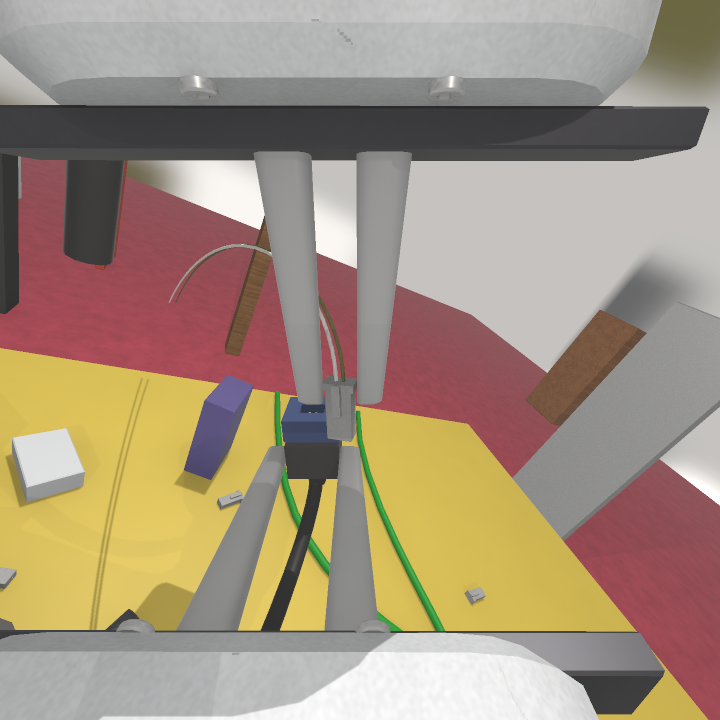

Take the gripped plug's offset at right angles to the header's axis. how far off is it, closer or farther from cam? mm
closer, 16 mm
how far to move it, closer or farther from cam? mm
farther, 16 mm
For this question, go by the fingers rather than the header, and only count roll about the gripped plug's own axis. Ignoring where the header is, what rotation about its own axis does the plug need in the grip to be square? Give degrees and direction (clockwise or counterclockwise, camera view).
16° counterclockwise
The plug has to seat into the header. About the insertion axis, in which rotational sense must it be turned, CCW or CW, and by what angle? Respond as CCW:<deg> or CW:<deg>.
CCW:15
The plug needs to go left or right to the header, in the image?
Left
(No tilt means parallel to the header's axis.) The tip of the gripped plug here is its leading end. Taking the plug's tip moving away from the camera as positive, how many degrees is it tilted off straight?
-3°
